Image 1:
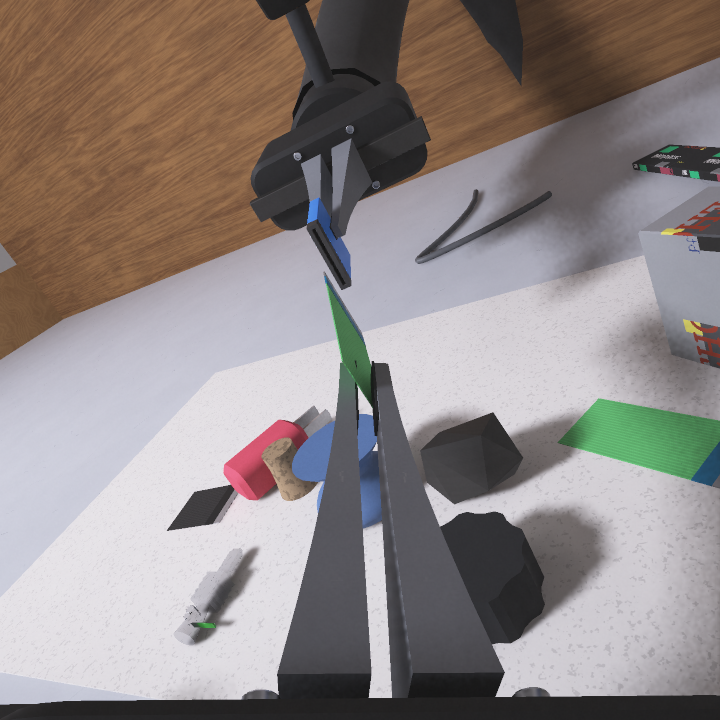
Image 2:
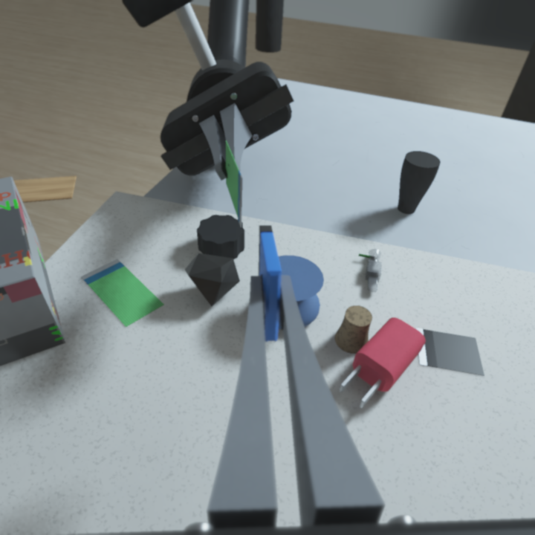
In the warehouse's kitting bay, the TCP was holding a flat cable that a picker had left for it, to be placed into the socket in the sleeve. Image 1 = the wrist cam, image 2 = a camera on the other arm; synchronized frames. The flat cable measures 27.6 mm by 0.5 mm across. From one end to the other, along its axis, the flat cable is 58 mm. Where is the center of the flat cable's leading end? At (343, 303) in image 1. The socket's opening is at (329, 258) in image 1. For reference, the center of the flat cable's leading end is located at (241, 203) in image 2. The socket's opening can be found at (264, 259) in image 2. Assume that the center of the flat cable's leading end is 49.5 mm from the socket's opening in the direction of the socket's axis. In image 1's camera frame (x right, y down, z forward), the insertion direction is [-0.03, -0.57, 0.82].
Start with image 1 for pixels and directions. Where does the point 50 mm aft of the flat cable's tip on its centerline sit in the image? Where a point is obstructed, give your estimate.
(363, 381)
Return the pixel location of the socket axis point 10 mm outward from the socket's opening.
(329, 268)
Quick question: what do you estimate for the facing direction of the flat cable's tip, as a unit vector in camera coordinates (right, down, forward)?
[-0.13, -0.51, 0.85]
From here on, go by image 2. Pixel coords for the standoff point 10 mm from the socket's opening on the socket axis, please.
(262, 246)
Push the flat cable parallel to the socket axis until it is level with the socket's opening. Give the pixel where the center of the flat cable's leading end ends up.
(246, 254)
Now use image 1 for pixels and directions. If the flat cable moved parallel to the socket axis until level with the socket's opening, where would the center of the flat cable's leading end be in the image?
(342, 246)
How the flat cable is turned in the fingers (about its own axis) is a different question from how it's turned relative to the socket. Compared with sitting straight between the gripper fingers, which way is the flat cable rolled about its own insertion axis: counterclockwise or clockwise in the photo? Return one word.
counterclockwise
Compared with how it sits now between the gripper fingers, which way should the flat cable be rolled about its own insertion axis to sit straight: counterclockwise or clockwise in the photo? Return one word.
clockwise
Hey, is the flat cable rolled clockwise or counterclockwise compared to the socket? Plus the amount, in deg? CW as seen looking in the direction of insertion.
Counterclockwise, 1.3°
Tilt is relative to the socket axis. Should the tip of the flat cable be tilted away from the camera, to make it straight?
No
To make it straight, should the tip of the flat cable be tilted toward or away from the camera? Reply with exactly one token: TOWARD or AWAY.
TOWARD
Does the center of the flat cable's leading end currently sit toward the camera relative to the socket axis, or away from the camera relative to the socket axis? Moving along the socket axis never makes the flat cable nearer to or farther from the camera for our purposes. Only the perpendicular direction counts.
Toward
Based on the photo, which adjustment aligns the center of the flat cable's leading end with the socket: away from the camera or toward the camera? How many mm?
Away, 5.5 mm
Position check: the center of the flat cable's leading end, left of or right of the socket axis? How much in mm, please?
Right, 5.4 mm
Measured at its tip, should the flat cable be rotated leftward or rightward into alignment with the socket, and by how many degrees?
Rightward, 5.8°
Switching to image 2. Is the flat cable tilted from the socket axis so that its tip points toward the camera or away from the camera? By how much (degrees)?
Away, 1.5°
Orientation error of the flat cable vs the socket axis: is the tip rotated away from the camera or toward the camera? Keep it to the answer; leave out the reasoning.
Away
